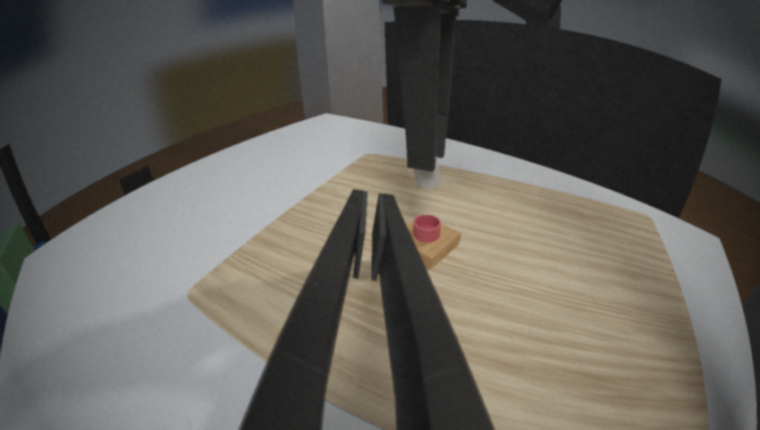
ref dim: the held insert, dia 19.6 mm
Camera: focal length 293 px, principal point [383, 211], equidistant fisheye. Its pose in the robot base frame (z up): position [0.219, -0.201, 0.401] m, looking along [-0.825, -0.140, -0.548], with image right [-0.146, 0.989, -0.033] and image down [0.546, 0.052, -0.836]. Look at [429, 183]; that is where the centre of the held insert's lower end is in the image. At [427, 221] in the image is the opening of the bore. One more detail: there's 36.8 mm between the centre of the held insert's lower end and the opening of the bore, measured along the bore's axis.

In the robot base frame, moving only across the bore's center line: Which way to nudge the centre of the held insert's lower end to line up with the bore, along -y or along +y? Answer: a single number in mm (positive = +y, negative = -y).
+0.2
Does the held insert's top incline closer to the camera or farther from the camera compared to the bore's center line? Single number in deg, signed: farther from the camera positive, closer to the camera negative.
+2
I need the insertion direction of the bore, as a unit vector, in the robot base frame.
[0.00, 0.00, -1.00]
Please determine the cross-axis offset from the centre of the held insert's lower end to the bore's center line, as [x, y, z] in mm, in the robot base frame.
[0.1, 0.2, 0.0]
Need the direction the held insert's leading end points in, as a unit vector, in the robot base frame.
[0.03, 0.25, -0.97]
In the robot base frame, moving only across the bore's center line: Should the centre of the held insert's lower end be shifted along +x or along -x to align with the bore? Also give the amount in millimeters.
+x, 0.1 mm
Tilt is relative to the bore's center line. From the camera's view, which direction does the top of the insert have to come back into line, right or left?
Right
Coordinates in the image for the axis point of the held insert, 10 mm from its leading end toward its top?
[426, 171]
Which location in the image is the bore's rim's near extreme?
[426, 228]
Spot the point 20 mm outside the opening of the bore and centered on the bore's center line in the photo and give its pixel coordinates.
[428, 201]
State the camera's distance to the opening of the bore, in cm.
24.9 cm
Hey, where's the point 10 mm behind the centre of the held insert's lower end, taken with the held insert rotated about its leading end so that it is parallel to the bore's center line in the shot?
[429, 171]
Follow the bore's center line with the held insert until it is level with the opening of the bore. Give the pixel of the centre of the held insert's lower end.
[427, 221]
